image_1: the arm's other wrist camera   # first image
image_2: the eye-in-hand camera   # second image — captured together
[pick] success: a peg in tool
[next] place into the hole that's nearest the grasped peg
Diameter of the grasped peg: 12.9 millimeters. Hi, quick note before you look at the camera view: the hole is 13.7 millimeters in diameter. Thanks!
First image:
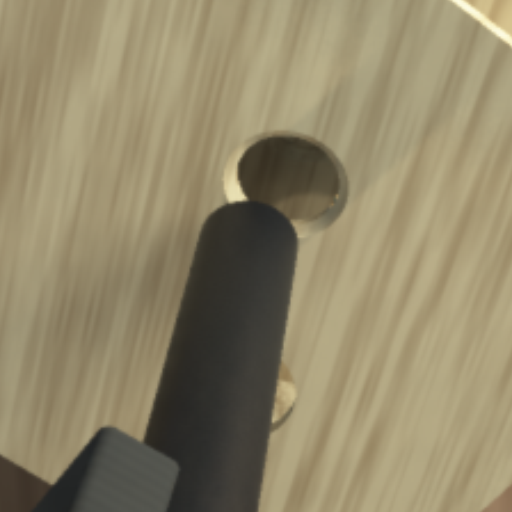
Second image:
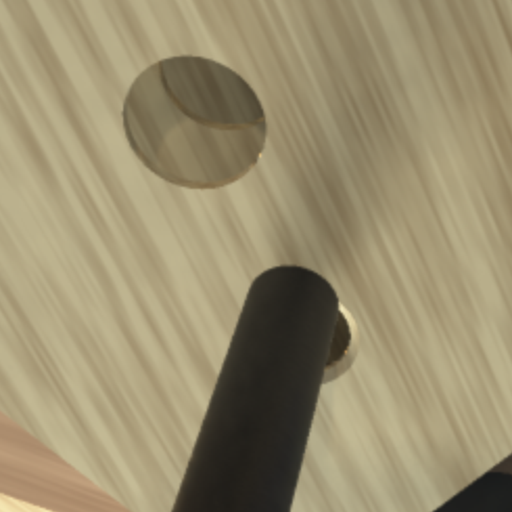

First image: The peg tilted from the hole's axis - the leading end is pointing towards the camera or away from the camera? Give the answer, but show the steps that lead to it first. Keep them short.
If it were straight, the peg would be seen about 34° from end-on
It's seen about 31° from end-on
Its back end leans 34 - 31 = 3° towards the camera, so its leading end points away from the camera
Answer: away
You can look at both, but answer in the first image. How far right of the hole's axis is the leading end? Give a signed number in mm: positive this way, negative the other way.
-2.5
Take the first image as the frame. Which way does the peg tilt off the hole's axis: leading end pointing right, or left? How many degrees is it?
3° left
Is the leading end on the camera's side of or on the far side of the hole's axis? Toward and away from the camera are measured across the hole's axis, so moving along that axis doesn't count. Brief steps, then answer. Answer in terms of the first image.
The first image: leading end at (250, 236), hole at (286, 185)
The second image: leading end at (295, 296), hole at (302, 338)
Let g be the gap along the axis, d the offset away from the first image's camera, and s the offset to the right in the first image
s ≈ -2.5 mm
In the first image it looks 7.7 mm out along the axis: 0.53 g + 0.85 d + 0.01 s = 7.7
In the second image it looks -5.4 mm out along the axis: 0.54 g - 0.69 d + 0.48 s = -5.4
Solving: g = 2.1 mm, d = 7.8 mm
Answer: far side
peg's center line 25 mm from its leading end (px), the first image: (227, 344)
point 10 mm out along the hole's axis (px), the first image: (273, 226)
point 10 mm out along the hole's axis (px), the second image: (292, 376)
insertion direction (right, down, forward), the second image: [0.02, -0.48, 0.88]
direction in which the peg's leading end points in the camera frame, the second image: [0.05, -0.54, 0.84]
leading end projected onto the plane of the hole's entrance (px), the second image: (297, 289)
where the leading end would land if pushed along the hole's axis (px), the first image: (253, 227)
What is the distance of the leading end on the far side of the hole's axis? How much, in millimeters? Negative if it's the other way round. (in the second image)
-7.8
